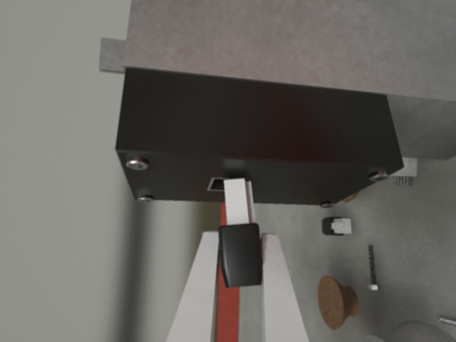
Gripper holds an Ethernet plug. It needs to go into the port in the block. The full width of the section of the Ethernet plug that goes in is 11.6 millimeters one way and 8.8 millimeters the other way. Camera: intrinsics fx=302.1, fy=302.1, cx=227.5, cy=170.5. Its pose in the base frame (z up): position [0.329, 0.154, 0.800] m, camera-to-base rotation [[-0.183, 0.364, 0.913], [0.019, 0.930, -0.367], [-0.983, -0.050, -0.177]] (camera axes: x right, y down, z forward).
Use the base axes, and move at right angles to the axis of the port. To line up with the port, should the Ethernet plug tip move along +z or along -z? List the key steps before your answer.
Move right ≈ -4.4 mm, along [-0.19, 0.00, -0.98]
Move to the far side ≈ 5.2 mm, along [0.98, 0.00, -0.19]
z: -4.4 × -0.98 + 5.2 × -0.19 = 3.3 mm
Answer: +z
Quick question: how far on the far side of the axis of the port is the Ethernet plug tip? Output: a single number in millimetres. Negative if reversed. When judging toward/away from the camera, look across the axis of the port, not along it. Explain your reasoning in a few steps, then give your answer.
Tip at [234, 184], port at [221, 184]
Gap along the axis ≈ 1.7 mm
Pushed straight in, it lands at [234, 179]
Its miss has a component of 4.9 px to the near side
Scale that way ≈ 0.94 px/mm
Offset = 4.9 / 0.94 = 5.2 mm
Answer: -5.2
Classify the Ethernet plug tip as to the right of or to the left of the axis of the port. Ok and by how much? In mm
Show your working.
Tip at [234, 184], port at [221, 184]
Gap along the axis ≈ 1.7 mm
Pushed straight in, it lands at [234, 179]
Its miss has a component of 12.4 px right
Scale that way ≈ 2.84 px/mm
Offset = 12.4 / 2.84 = 4.4 mm
Answer: 4.4 mm right
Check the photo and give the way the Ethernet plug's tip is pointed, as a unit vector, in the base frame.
[0.00, -1.00, 0.06]
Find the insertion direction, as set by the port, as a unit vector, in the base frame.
[0.00, -1.00, 0.00]
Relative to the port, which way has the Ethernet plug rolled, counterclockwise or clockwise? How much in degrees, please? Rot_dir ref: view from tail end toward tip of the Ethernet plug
12 degrees counterclockwise
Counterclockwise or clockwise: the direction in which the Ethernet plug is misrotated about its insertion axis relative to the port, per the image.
counterclockwise
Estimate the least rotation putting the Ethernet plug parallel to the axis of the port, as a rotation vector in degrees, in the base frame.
[3, 0, 0]
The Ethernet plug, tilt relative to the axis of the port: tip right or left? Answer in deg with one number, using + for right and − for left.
-3
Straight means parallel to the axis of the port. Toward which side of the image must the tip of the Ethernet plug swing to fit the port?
Right
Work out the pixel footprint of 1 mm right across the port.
2.8
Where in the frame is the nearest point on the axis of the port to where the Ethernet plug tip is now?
[222, 189]
